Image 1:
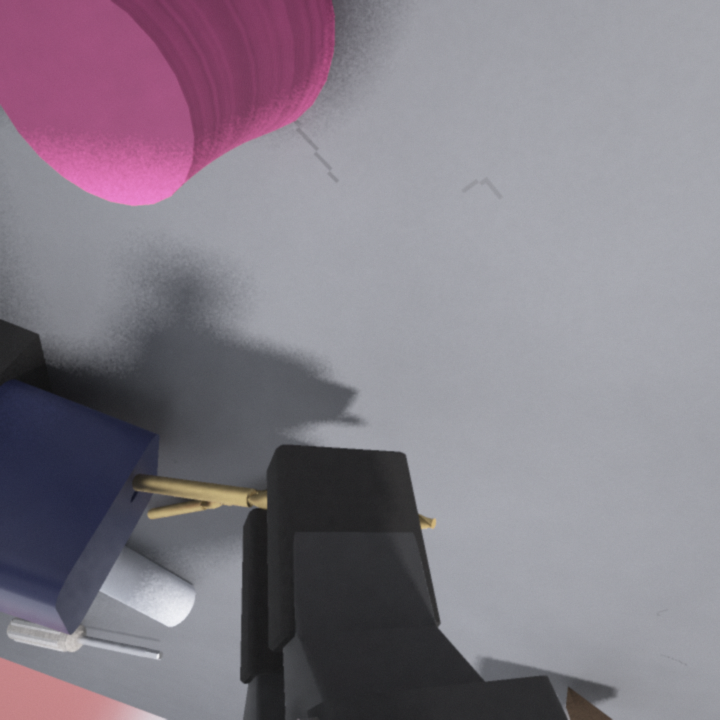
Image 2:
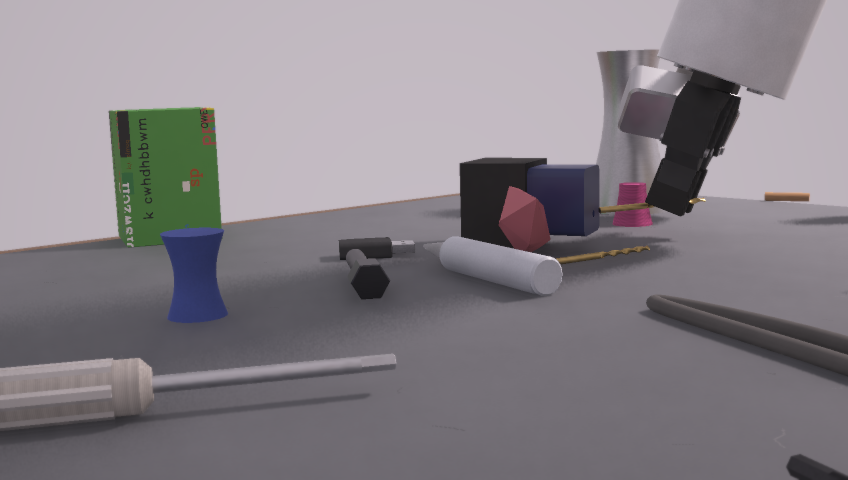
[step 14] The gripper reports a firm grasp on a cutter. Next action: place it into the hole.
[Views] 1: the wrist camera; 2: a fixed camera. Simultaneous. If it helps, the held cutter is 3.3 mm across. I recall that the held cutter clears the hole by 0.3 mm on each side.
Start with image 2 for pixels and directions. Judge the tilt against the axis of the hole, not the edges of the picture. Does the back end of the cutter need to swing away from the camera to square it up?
No
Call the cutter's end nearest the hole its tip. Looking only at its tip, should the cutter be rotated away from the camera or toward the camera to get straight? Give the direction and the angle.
Away from the camera, 33°
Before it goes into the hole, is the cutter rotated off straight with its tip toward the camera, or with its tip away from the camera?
It's rotated with its tip toward the camera.
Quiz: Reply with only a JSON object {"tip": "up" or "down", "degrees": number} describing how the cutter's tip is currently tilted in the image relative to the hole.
{"tip": "down", "degrees": 7}
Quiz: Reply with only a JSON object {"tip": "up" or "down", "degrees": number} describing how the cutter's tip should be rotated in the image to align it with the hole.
{"tip": "up", "degrees": 7}
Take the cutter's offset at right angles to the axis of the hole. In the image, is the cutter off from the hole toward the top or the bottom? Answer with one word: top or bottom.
top
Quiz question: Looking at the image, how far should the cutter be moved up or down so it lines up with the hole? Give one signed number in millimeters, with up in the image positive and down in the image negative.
-2 mm
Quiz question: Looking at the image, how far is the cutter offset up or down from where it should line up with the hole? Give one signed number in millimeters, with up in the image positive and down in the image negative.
+2 mm
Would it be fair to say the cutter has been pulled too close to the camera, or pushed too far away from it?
pushed
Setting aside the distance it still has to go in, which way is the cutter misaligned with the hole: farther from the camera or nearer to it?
Farther
